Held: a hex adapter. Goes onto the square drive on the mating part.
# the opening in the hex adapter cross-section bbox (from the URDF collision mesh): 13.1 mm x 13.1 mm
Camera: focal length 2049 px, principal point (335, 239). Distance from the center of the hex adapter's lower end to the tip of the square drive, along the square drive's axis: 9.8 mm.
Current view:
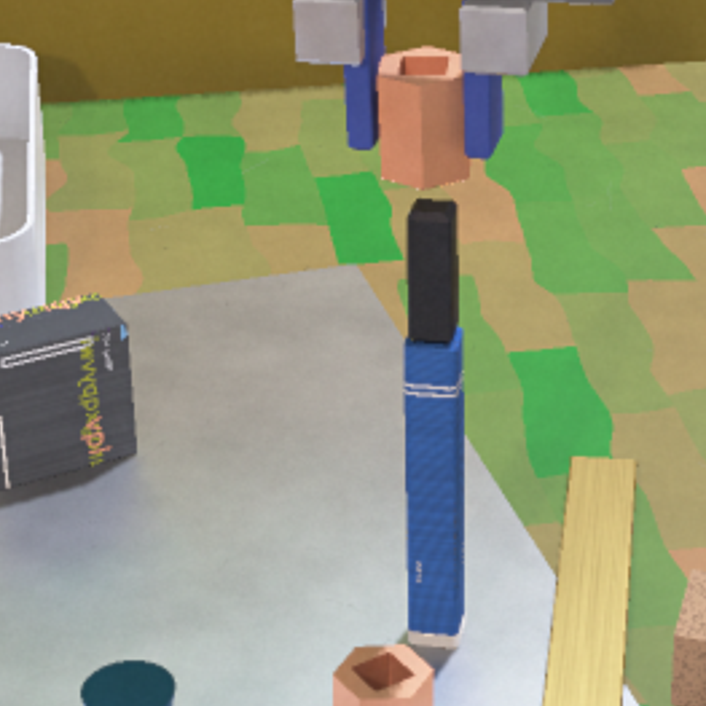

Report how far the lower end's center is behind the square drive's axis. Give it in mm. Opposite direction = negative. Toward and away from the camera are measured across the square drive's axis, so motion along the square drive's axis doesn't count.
3.0

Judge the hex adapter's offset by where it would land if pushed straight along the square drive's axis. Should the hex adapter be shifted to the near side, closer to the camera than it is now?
Yes

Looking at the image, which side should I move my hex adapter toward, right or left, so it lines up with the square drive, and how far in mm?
Right, 1.4 mm

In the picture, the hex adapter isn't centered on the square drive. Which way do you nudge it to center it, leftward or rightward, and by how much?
Rightward, 1.4 mm

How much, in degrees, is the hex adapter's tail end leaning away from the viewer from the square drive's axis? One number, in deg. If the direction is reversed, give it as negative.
-3
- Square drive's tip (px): (432, 205)
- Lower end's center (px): (426, 168)
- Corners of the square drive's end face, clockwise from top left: (416, 197), (454, 199), (447, 214), (410, 212)
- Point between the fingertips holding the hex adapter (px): (425, 144)
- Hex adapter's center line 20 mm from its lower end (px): (424, 102)
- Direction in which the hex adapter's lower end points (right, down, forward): [0.05, 0.89, 0.46]
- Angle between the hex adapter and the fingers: 0 degrees
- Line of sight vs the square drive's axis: 66 degrees
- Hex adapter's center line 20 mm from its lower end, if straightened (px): (426, 100)
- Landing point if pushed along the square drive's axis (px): (427, 201)
